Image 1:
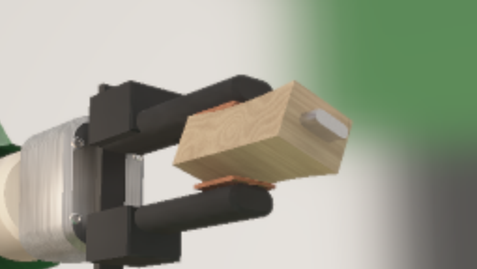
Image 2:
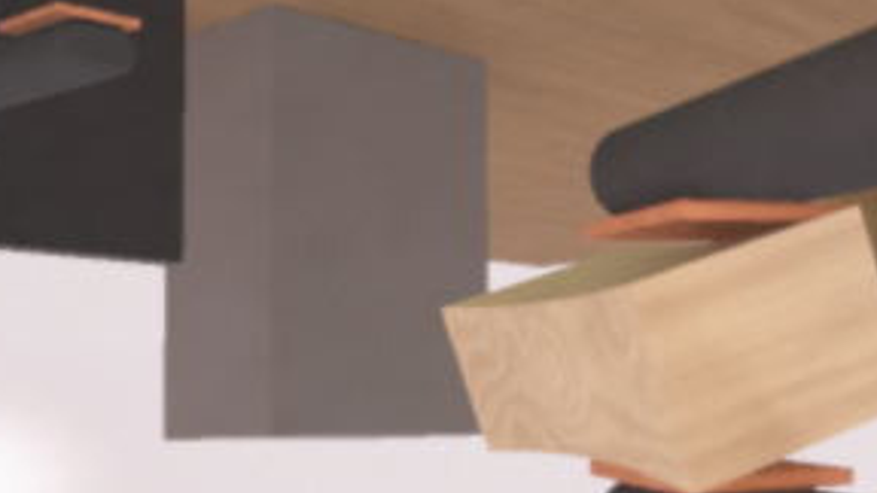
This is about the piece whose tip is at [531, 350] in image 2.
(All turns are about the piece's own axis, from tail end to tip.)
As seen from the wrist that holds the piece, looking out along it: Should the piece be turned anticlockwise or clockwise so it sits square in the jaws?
clockwise
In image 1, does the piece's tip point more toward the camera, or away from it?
toward
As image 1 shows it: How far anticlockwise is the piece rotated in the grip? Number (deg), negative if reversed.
-18
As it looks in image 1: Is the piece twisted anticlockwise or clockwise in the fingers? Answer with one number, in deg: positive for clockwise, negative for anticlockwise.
18
